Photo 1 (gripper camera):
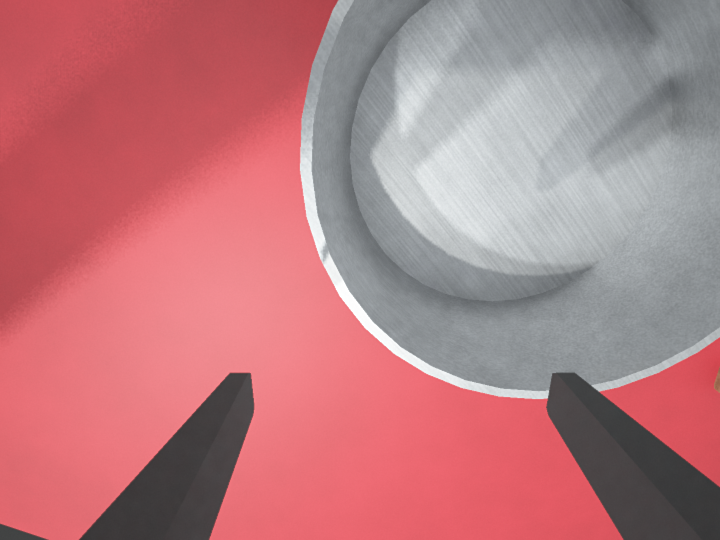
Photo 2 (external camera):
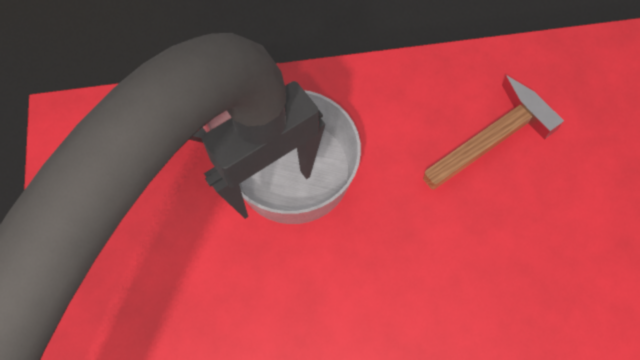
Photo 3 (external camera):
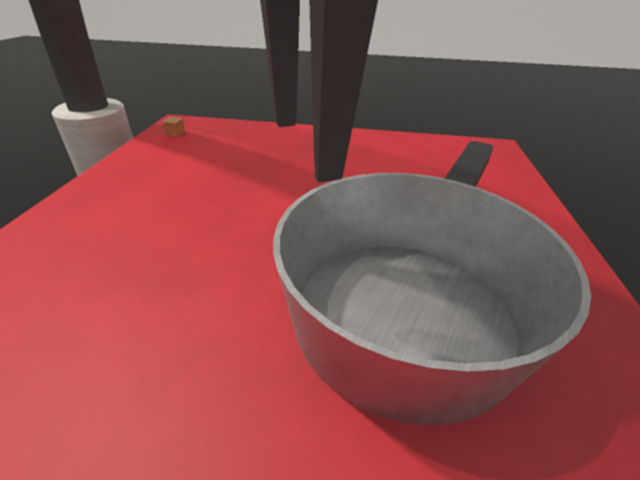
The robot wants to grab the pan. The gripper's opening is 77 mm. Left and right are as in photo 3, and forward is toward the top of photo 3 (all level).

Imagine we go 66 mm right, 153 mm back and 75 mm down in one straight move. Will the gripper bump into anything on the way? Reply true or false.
true
